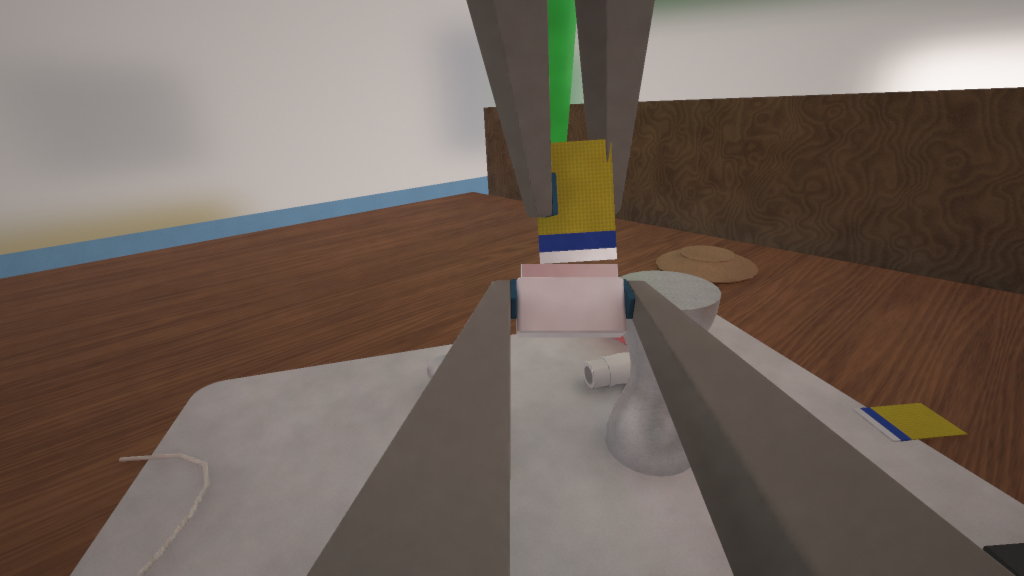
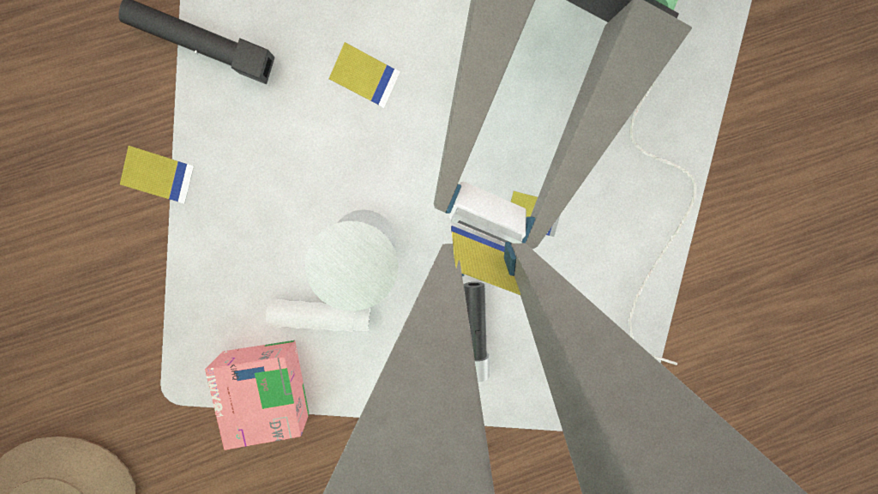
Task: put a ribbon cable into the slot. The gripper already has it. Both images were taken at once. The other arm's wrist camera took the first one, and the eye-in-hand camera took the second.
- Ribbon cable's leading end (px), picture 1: (578, 261)
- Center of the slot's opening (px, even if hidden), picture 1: (568, 267)
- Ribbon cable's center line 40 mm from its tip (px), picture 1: (572, 145)
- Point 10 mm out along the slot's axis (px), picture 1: (567, 240)
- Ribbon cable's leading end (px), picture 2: (478, 233)
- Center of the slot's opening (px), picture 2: (485, 233)
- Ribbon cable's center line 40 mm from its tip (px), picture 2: (489, 281)
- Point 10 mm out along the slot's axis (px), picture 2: (483, 248)
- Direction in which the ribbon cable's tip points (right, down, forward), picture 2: [-0.01, -0.46, 0.89]
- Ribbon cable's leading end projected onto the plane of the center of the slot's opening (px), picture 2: (478, 230)
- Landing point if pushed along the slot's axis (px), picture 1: (578, 267)
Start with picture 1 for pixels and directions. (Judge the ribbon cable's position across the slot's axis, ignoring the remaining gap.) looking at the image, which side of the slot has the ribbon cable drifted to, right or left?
right
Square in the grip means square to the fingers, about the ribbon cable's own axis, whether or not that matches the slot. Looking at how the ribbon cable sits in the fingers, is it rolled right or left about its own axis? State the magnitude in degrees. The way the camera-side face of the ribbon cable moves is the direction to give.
Left, 24 deg
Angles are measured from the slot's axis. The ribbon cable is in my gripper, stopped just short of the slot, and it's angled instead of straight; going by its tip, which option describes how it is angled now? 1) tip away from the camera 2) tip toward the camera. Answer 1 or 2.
1
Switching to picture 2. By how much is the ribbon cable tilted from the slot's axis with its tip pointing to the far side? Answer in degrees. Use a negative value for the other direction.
17
